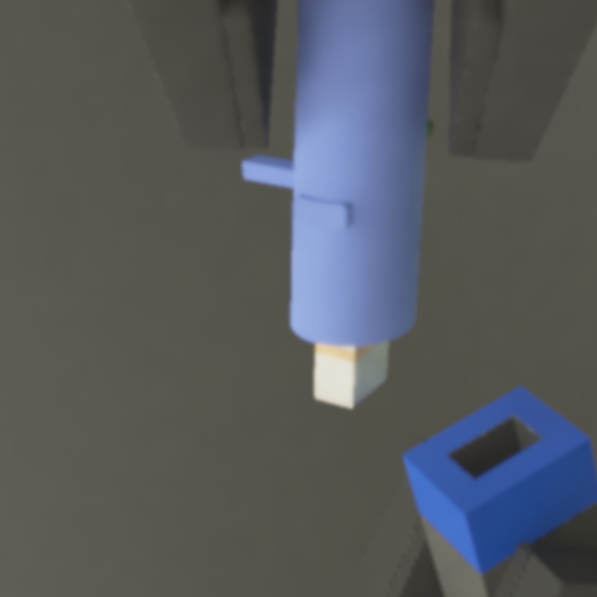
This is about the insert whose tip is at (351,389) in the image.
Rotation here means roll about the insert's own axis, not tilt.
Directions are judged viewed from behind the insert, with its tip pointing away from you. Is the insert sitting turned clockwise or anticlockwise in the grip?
Clockwise
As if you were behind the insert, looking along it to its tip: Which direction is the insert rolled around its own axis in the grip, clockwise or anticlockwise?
Clockwise
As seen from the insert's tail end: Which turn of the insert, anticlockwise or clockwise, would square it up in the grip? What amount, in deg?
Anticlockwise, 27°
